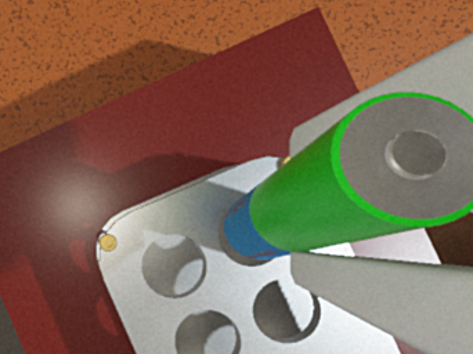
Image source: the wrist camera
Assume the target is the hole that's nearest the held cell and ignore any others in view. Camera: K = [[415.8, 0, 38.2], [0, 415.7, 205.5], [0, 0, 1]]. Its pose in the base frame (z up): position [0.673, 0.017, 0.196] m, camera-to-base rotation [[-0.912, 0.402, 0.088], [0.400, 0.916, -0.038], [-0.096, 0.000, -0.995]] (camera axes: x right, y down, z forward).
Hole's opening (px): [251, 234]
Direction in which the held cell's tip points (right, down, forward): [0.20, 0.19, 0.96]
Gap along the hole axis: 4 mm
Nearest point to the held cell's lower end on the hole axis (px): [257, 235]
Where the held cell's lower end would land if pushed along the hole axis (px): [252, 226]
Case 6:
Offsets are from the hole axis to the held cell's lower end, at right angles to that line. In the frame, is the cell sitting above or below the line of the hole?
Above
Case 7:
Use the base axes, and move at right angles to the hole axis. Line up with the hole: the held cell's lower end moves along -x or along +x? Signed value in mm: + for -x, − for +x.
-1
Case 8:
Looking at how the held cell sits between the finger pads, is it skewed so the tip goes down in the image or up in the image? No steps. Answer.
Down
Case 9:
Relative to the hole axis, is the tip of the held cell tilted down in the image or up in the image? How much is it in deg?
Down, 10°
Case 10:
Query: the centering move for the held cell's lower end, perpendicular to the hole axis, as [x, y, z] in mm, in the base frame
[1.2, 1.9, 0.0]
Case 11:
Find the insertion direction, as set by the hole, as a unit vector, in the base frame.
[0.00, 0.00, -1.00]
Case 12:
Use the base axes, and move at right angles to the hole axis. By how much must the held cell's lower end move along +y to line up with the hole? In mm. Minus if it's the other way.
+2
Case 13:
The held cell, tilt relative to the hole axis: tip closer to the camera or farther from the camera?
Farther
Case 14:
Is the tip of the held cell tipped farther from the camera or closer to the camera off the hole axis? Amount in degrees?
Farther, 8°
